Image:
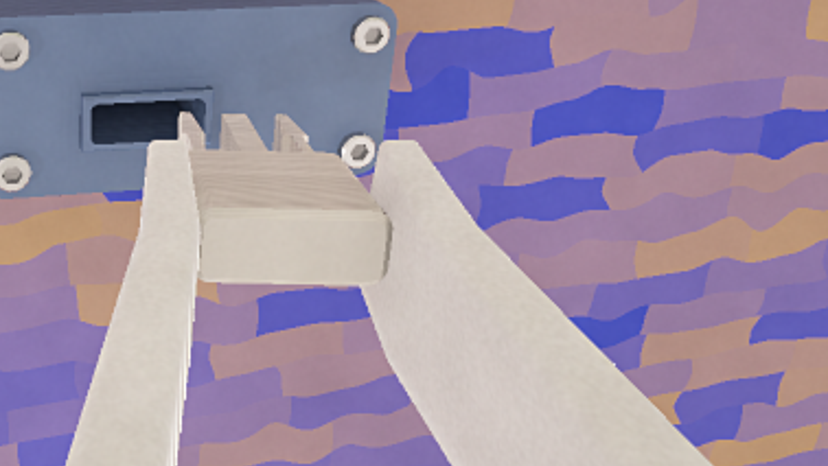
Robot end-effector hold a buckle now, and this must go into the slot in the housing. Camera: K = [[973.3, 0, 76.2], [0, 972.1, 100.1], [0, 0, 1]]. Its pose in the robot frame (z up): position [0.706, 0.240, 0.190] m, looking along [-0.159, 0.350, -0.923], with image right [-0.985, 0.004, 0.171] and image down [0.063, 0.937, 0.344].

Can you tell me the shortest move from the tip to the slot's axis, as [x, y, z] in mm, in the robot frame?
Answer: [11.3, 1.9, 0.0]

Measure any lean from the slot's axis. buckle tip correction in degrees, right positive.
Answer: -9.8

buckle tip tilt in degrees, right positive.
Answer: 9.8

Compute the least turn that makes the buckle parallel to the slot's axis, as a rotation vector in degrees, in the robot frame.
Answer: [-5, -10, 0]

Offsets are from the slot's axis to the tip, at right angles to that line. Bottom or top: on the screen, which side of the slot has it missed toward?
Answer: top

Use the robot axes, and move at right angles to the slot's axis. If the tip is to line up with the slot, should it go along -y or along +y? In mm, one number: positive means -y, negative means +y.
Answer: -2

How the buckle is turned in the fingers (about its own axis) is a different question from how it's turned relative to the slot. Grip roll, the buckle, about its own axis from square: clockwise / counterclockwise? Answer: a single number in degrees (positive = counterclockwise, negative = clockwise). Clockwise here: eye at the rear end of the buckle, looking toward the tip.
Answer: -1.3

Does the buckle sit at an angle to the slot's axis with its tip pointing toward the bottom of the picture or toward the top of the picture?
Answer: down

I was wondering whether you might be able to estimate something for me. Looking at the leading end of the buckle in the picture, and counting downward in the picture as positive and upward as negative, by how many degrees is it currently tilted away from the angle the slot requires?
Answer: +5.1°

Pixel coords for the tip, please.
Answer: (232, 132)

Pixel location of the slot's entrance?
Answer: (148, 121)

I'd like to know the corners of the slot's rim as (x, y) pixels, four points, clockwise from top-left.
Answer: (90, 104), (206, 98), (204, 138), (90, 145)

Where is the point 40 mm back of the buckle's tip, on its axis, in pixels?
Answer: (281, 226)

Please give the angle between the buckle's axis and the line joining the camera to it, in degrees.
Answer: 19.4°

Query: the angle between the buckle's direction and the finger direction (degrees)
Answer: 16.4°

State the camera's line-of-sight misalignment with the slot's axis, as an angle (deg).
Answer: 25.8°

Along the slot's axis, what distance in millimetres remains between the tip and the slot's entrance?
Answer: 12 mm

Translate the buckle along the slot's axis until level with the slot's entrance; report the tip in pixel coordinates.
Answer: (210, 107)

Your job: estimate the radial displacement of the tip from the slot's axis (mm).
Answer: 11 mm
